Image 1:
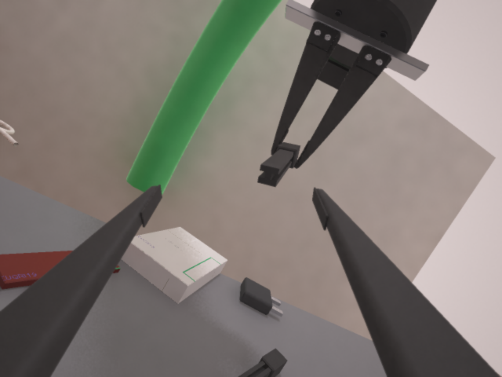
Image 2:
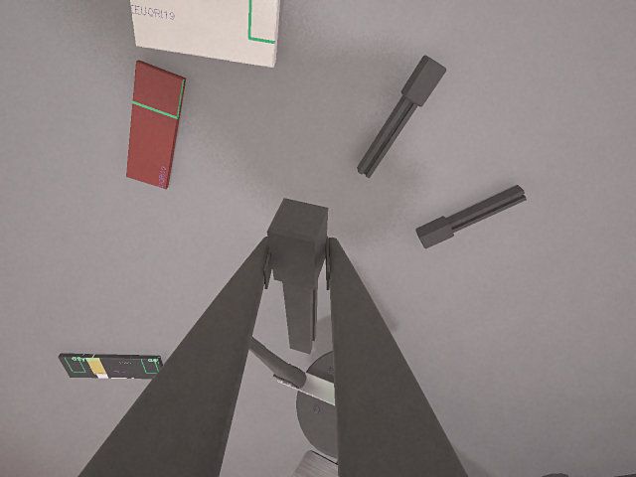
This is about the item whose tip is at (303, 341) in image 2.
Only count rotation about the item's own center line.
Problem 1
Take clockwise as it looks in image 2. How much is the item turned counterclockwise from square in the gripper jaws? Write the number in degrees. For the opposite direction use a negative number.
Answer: -16

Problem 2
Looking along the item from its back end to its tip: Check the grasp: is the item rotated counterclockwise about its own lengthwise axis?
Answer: no

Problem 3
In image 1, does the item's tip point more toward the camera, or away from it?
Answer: toward
